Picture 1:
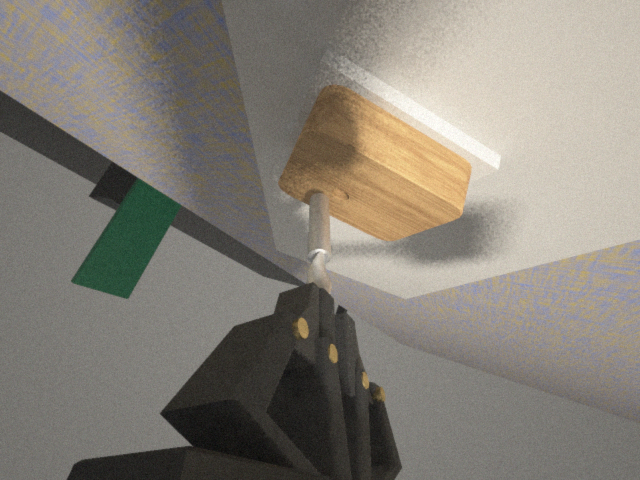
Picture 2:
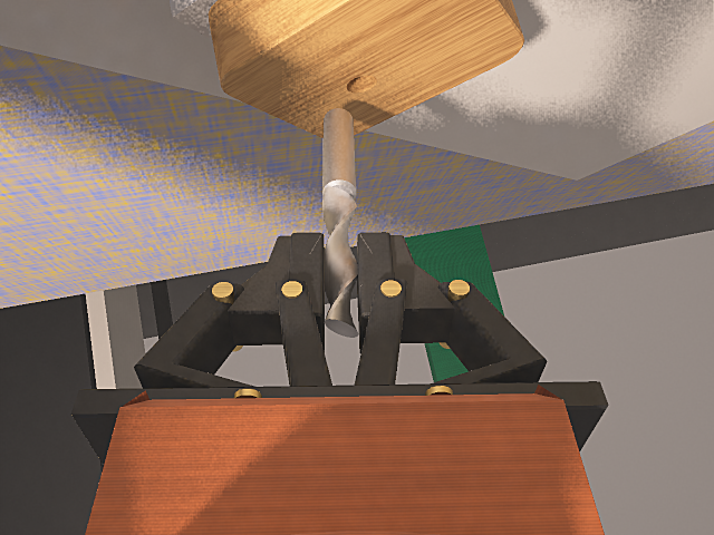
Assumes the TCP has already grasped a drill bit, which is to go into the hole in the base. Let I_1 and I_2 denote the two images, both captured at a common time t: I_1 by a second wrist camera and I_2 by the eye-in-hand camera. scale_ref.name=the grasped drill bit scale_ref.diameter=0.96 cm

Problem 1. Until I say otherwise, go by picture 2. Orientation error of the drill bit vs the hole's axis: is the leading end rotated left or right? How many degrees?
6 deg right
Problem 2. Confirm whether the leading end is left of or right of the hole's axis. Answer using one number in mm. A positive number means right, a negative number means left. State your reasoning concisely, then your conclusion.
Leading end at [338, 119], hole at [361, 84]
Gap along the axis ≈ 9.4 mm
Pushed straight in, it lands at [332, 93]
Its miss has a component of 30.9 px left
Scale that way ≈ 3.07 px/mm
Offset = 30.9 / 3.07 = 10.1 mm
=> -10.1
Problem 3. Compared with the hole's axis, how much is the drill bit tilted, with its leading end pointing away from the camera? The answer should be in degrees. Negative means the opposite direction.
+32
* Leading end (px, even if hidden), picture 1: [319, 199]
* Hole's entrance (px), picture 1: [339, 194]
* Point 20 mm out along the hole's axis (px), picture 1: [327, 228]
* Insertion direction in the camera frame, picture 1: [0.34, -0.89, 0.30]
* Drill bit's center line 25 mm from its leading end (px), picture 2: [339, 166]
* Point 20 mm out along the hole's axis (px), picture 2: [375, 140]
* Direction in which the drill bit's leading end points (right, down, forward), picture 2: [-0.03, -0.72, 0.69]
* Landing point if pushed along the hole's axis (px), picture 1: [325, 184]
